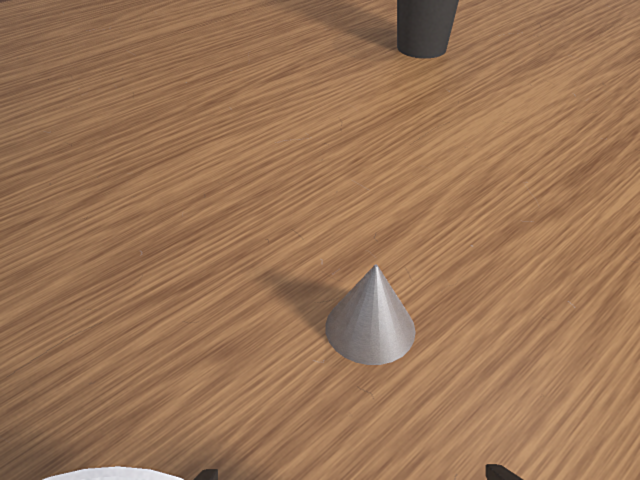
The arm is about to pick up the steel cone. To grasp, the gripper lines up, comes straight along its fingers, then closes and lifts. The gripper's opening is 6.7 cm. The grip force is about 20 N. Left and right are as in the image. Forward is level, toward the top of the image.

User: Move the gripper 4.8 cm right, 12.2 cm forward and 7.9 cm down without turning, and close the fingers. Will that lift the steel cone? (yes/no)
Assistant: no

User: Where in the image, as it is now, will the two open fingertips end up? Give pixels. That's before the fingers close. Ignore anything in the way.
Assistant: [365, 316] and [499, 315]

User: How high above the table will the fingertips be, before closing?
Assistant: 1.1 cm
